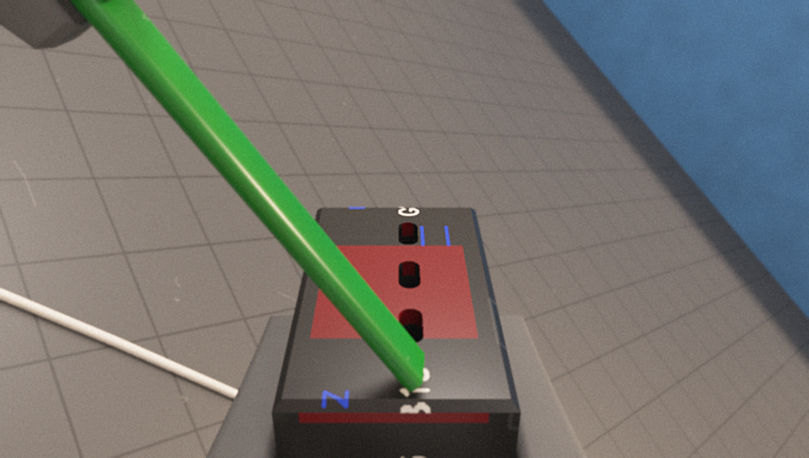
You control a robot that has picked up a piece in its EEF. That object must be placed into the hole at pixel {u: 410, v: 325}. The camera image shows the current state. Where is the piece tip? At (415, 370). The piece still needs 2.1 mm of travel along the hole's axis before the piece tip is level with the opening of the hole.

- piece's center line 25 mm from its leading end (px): (311, 247)
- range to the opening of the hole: 11.1 cm
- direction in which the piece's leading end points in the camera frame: [0.57, 0.74, 0.36]
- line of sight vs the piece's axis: 58°
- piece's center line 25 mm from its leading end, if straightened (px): (418, 222)
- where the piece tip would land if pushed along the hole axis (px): (415, 381)
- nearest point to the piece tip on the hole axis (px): (411, 315)

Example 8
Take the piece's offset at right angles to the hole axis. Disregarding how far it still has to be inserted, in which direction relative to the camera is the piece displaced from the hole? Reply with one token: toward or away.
toward

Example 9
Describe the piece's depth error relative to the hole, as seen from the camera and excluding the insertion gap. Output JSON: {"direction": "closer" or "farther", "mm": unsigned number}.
{"direction": "closer", "mm": 13.5}

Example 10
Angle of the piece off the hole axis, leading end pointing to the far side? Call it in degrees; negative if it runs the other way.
-2

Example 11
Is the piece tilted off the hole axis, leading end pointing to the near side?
yes

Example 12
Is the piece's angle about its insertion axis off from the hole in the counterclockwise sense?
No.

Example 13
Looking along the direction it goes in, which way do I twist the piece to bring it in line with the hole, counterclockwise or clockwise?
Twist it 3° counterclockwise.

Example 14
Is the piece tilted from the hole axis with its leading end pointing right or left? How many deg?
35° right

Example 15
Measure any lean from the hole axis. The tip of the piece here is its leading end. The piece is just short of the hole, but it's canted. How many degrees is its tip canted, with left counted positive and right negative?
-35°

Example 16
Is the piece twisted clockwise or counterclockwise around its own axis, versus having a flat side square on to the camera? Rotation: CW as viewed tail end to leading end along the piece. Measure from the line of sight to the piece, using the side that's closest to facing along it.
clockwise
